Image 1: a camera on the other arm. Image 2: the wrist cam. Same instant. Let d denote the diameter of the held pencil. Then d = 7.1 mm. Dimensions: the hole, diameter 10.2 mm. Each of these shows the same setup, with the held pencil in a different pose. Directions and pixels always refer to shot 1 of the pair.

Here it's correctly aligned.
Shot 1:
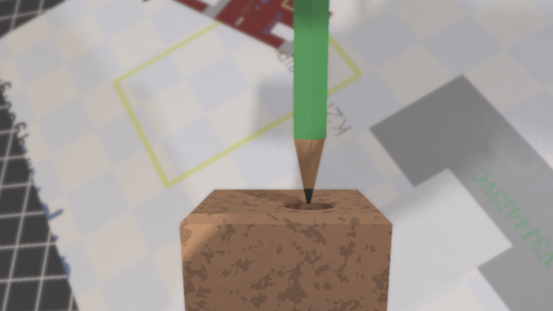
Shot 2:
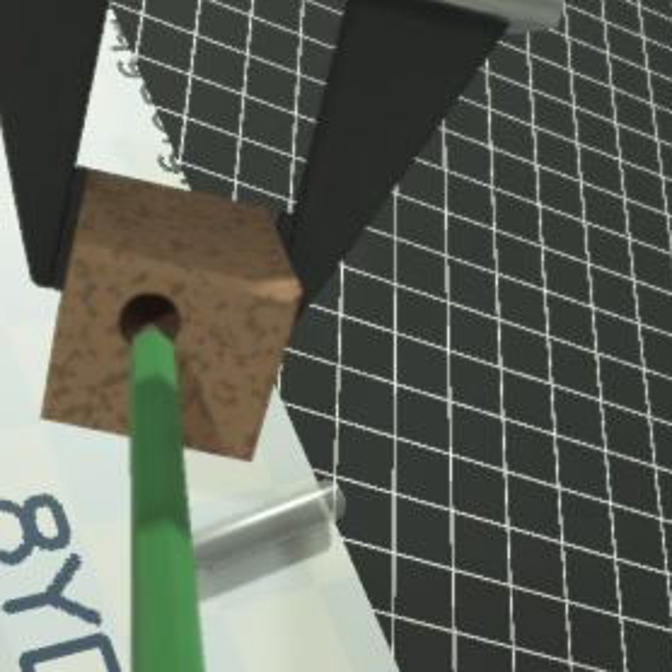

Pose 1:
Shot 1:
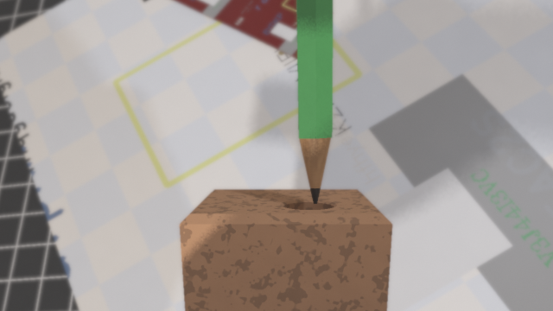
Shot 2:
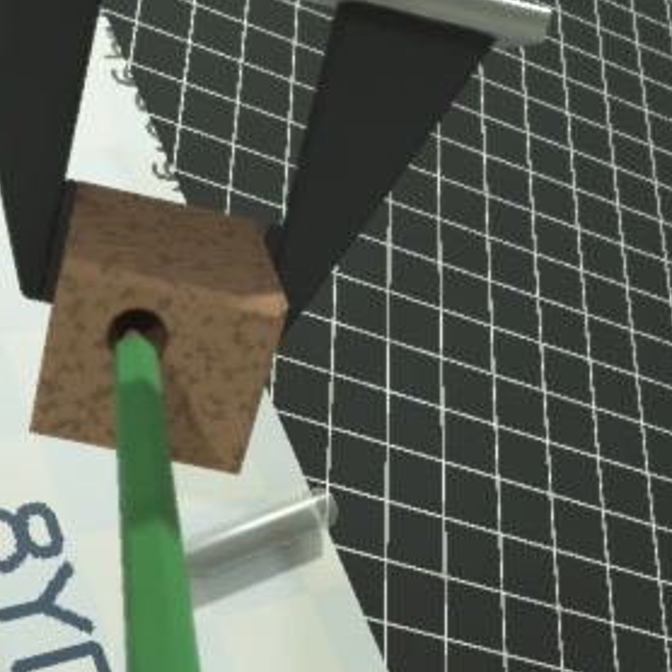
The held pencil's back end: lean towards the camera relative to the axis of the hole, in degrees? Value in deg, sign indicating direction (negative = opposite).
1
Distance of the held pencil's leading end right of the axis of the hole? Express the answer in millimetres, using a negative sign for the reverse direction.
1.3
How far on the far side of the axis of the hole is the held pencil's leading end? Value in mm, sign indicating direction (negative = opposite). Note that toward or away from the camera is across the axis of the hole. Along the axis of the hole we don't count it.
-1.3
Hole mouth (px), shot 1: (308,204)
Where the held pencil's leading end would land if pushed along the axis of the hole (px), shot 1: (315,205)
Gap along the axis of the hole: 0.4 mm

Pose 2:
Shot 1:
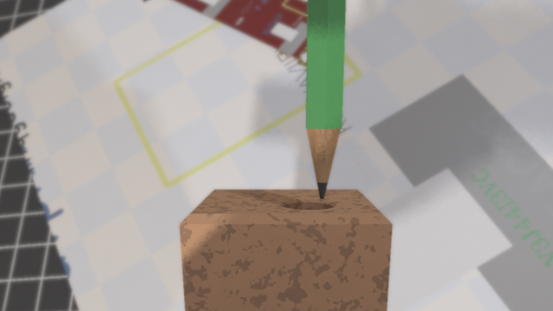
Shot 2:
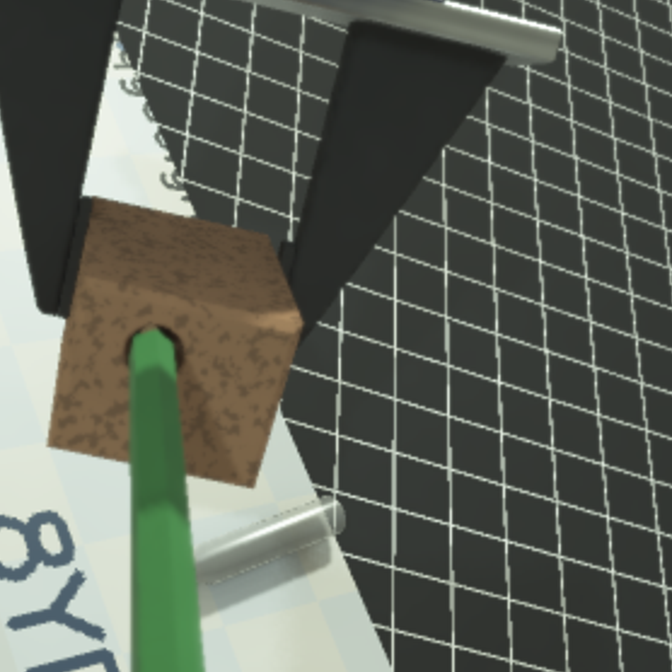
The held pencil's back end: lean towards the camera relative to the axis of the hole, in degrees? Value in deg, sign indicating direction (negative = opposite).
0
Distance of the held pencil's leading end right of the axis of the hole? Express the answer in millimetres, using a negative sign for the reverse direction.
2.6
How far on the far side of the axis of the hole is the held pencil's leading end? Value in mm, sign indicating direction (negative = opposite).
-5.7
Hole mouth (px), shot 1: (308,204)
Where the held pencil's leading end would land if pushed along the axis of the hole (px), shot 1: (321,210)
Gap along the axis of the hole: 2.1 mm

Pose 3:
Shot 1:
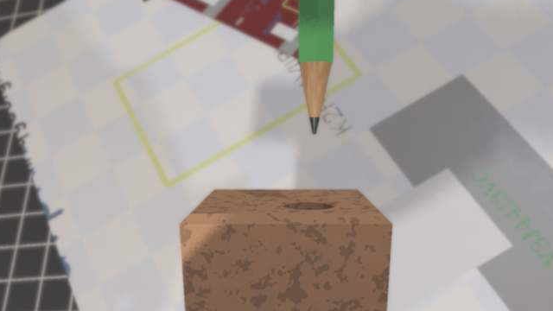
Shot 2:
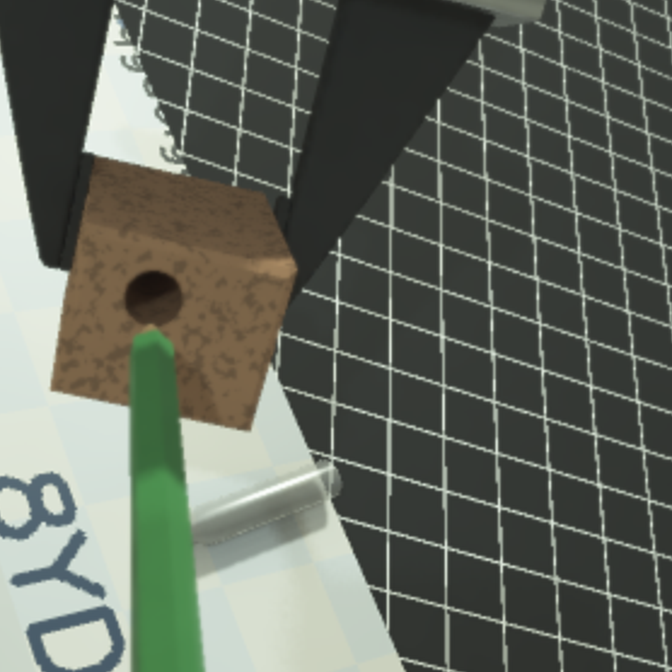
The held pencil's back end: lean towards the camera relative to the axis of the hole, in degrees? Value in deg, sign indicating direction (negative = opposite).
0
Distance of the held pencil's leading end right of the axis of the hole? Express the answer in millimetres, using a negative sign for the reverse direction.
0.9
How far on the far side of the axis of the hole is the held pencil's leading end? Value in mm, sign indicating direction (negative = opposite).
0.1
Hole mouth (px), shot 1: (308,204)
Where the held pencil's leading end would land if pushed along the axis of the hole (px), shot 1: (313,204)
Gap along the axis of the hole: 13.6 mm

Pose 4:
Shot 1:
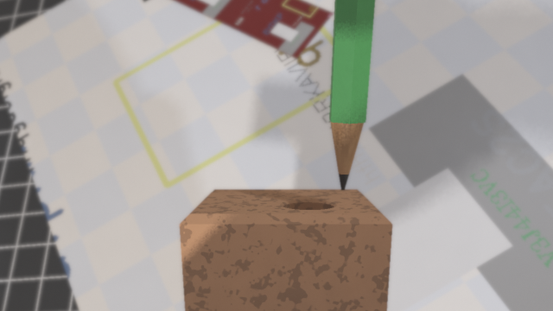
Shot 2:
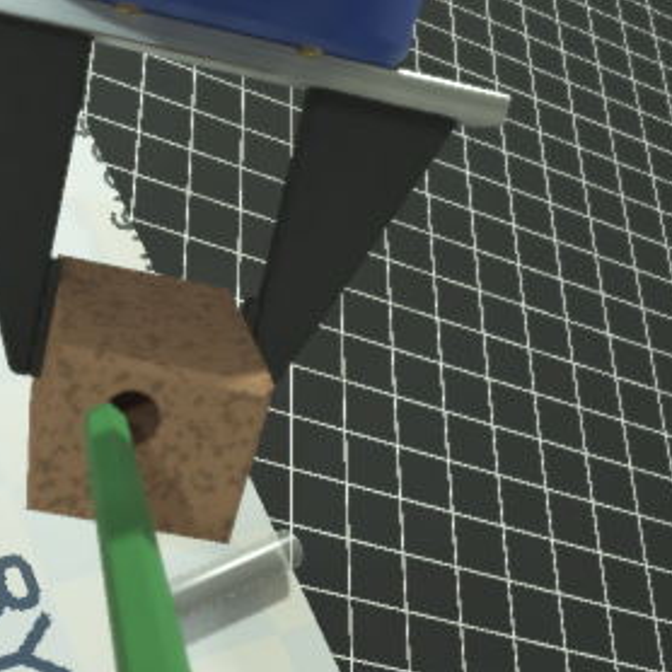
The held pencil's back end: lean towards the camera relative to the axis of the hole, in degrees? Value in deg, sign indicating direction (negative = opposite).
7
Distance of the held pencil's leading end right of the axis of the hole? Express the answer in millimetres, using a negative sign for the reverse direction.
6.6
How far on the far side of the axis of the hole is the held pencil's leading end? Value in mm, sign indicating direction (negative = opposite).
-2.7
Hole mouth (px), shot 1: (308,204)
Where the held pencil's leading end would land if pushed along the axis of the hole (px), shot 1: (342,207)
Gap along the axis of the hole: 3.5 mm
